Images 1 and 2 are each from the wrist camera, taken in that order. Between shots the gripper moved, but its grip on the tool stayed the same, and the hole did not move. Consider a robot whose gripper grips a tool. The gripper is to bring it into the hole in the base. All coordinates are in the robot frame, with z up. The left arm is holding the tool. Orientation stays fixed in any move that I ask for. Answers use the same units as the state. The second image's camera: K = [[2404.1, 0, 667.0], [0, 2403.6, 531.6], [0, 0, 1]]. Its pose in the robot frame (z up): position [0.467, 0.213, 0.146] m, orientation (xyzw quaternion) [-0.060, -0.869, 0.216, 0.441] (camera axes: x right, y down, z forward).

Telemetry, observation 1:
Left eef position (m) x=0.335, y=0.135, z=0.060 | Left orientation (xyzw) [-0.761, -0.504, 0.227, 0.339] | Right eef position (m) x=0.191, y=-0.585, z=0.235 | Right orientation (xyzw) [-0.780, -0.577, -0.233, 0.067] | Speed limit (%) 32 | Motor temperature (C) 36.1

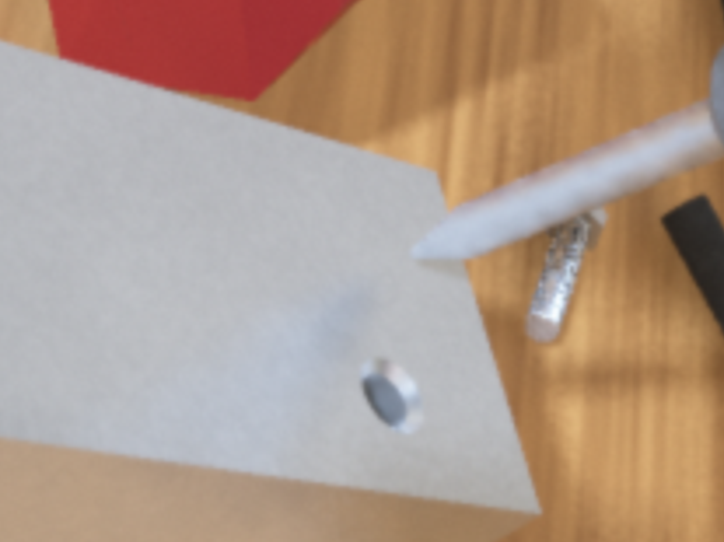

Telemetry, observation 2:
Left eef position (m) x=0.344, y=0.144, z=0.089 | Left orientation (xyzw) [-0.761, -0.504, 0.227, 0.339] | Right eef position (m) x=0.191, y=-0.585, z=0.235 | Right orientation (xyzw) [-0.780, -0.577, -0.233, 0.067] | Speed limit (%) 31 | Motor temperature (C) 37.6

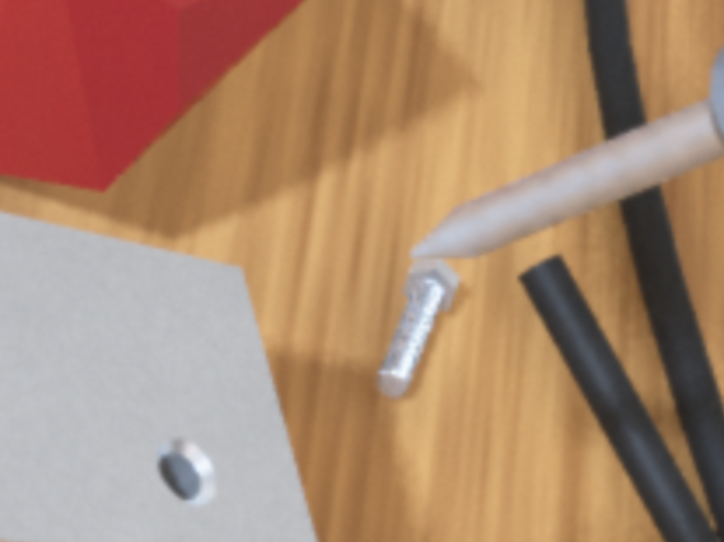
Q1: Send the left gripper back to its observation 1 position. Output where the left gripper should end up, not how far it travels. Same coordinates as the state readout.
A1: x=0.335, y=0.135, z=0.060
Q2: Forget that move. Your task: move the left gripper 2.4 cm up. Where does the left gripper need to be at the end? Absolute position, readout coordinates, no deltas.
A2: x=0.344, y=0.144, z=0.113
